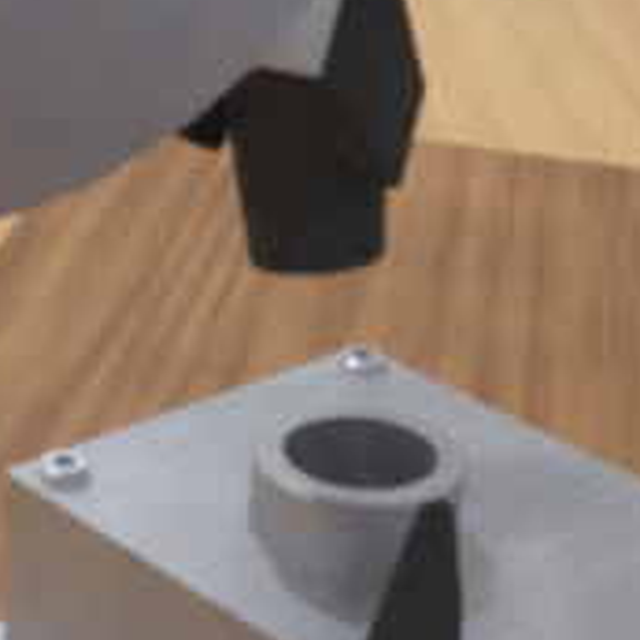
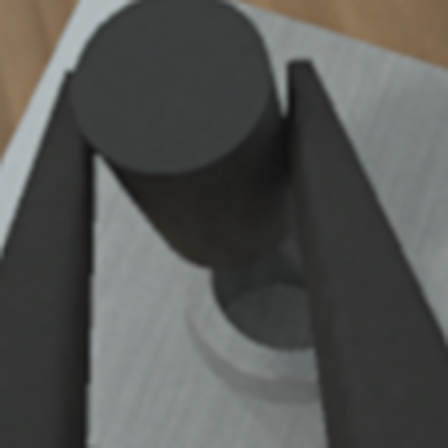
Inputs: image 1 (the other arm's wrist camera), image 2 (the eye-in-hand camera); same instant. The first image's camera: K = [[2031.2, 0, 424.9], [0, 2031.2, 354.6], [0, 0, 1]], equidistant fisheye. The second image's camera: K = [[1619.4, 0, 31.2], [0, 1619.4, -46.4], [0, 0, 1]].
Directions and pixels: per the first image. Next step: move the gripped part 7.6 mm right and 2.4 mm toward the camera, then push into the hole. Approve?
No. Tilt the gripped part's rear end 9° right and 4° toward the camera, pivoting on its lower end. Then make that move, and guide it straight in.
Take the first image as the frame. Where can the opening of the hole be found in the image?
[360, 452]
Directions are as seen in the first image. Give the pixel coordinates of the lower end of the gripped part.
[317, 254]
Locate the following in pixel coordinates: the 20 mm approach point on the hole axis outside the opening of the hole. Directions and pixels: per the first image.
[375, 306]
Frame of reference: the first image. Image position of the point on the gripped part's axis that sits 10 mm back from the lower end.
[311, 175]
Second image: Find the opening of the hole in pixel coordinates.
[288, 274]
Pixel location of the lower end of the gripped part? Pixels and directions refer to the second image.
[224, 201]
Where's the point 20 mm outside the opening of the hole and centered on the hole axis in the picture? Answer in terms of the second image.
[293, 215]
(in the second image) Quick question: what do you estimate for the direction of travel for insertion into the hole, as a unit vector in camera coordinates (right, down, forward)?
[0.10, 0.52, 0.85]
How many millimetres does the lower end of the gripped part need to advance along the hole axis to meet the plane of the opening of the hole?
25.2 mm
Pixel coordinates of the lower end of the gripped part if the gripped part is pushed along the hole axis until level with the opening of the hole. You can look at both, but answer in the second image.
[225, 277]
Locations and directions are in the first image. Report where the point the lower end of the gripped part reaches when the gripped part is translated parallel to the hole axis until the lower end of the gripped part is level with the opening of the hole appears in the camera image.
[301, 438]
